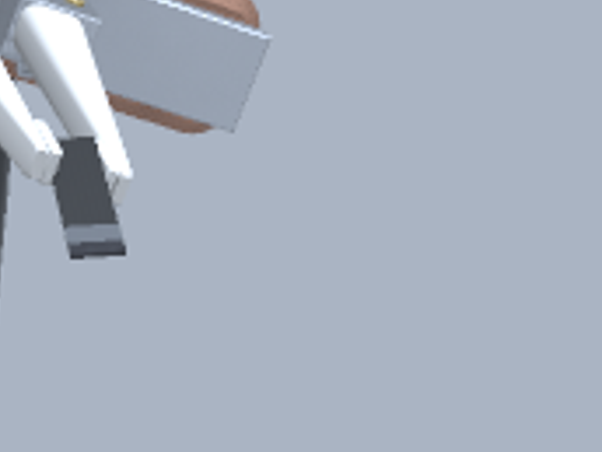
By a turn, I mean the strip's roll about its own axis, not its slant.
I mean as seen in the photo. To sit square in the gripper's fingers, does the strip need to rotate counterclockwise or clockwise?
clockwise
